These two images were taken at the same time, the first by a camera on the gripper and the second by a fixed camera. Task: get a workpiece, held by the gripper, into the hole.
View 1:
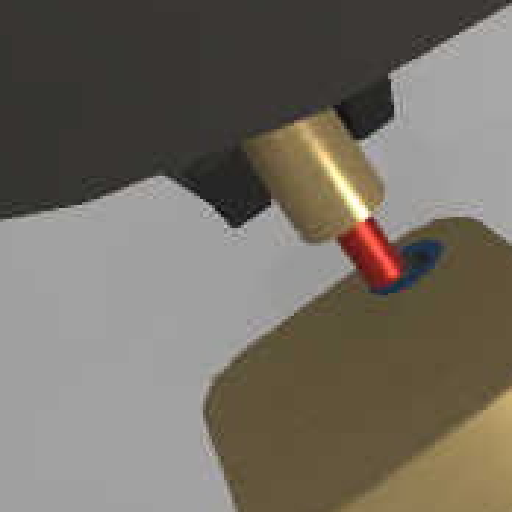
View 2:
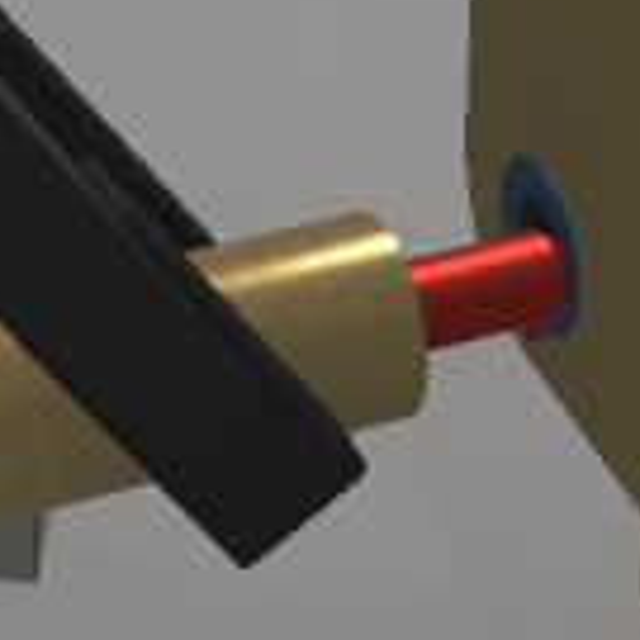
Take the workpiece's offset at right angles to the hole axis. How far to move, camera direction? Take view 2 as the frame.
2.0 mm away from the camera.

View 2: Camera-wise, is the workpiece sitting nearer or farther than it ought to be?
nearer

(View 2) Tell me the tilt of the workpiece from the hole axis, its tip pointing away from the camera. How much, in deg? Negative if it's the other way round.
0

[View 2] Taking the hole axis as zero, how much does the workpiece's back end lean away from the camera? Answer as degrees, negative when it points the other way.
0

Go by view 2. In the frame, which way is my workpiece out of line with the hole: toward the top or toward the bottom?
bottom
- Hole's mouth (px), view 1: [406, 267]
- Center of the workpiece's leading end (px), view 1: [389, 278]
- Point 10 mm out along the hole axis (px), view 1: [365, 207]
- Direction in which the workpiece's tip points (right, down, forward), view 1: [0.50, 0.78, 0.37]
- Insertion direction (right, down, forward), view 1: [0.50, 0.78, 0.37]
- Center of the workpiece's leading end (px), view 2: [556, 271]
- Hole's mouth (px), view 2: [540, 246]
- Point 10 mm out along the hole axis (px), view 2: [384, 284]
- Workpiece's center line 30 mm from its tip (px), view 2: [79, 390]
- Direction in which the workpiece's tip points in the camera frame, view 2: [0.92, -0.23, 0.32]
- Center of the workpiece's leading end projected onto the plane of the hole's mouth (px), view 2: [558, 271]
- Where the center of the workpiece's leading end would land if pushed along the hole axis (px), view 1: [389, 278]

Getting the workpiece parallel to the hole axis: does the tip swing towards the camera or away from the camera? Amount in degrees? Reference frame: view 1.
0°
